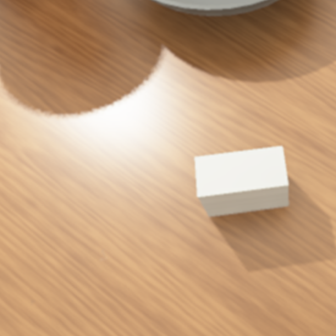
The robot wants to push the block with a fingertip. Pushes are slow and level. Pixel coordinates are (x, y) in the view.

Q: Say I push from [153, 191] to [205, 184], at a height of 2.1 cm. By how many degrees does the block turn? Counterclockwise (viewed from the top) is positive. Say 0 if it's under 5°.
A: 0
